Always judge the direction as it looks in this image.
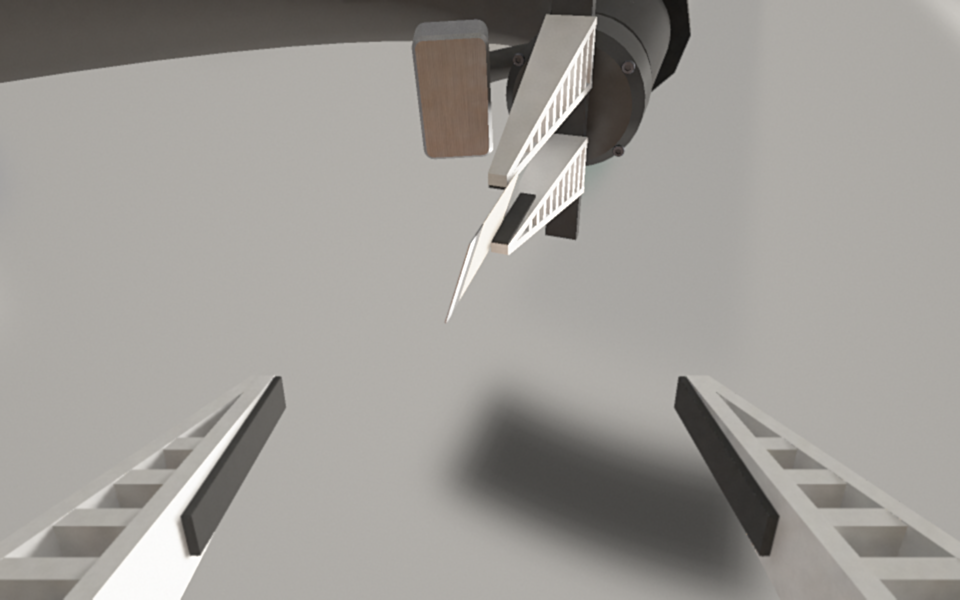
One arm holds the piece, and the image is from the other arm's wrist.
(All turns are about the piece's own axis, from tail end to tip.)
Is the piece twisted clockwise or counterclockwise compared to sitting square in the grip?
clockwise
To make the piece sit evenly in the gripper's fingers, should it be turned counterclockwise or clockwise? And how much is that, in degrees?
counterclockwise, 17.4°
